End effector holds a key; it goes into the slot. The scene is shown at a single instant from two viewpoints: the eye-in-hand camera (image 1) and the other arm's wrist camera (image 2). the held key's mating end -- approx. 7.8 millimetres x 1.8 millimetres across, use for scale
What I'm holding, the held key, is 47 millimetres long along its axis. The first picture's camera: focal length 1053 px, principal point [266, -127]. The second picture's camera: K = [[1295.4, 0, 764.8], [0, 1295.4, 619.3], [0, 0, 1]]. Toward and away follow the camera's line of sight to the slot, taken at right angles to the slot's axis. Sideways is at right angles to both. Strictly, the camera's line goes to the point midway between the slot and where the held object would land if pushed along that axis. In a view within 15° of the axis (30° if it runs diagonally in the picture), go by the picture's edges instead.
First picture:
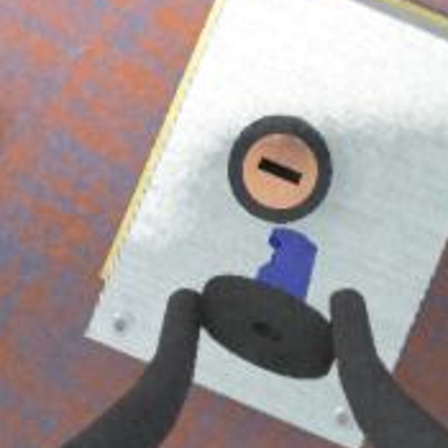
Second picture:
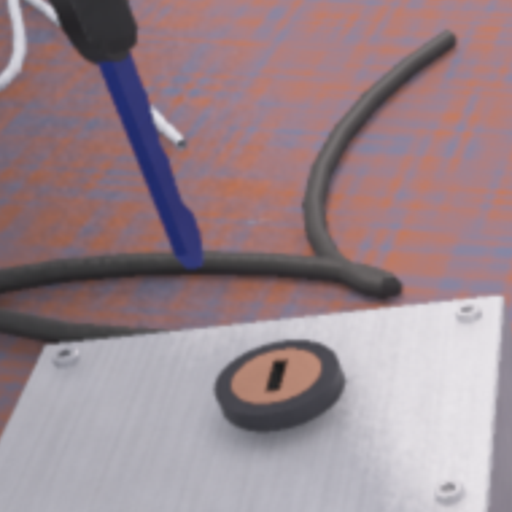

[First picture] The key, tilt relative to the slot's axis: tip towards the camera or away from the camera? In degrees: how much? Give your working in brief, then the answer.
Tip at [295, 236]
30 mm back along its center line: [274, 303]
If it were straight, that would be at [301, 313]
The difference has a component of 10.5 px towards the camera
At about 7.45 px/mm, that's 10.5 / 7.45 = 1.4 mm
Its back end leans asin(1.4 / 30) = 3° that way, so its tip points away from the camera
Answer: Away, 3 degrees
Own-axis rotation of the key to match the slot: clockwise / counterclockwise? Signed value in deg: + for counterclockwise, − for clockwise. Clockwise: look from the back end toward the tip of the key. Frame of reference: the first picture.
-1
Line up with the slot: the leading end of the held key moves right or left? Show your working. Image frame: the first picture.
Tip at [295, 236], slot at [280, 171]
Gap along the axis ≈ 22.5 mm
Pushed straight in, it lands at [291, 194]
Its miss has a component of 10.3 px right
Scale that way ≈ 5.41 px/mm
Offset = 10.3 / 5.41 = 1.9 mm
Answer: Left
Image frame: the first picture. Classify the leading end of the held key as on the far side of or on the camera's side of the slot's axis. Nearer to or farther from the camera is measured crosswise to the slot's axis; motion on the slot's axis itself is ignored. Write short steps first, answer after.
The first picture: tip at [295, 236], slot at [280, 171]
The second picture: tip at [195, 264], slot at [276, 375]
Let g be the gap along the axis, d the offset away from the first picture's camera, and s the offset to the right in the first picture
s ≈ 1.9 mm
In the first picture it looks 10.4 mm out along the axis: 0.27 g + 0.96 d - 0.02 s = 10.4
In the second picture it looks 17.8 mm out along the axis: 0.84 g - 0.05 d - 0.53 s = 17.8
Solving: g = 22.7 mm, d = 4.5 mm
Answer: Far side
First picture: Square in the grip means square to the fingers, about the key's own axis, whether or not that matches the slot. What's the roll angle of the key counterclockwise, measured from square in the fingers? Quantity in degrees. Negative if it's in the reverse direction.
-22
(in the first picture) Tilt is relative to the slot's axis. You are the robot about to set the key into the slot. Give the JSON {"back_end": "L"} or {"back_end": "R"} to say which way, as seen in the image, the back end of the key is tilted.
{"back_end": "L"}
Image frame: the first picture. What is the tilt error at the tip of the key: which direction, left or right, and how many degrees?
Right, 7°
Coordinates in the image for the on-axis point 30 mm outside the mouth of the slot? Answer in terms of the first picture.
[282, 225]
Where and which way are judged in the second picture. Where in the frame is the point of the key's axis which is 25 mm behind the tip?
[124, 82]
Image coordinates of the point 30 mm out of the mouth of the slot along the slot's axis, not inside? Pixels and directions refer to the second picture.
[203, 200]
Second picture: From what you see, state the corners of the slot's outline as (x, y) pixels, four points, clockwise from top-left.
[273, 360], [288, 359], [280, 391], [264, 392]
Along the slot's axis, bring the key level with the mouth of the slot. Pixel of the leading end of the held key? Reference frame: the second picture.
[252, 392]
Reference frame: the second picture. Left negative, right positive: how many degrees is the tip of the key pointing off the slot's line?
-2°
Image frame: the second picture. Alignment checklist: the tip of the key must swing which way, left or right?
right
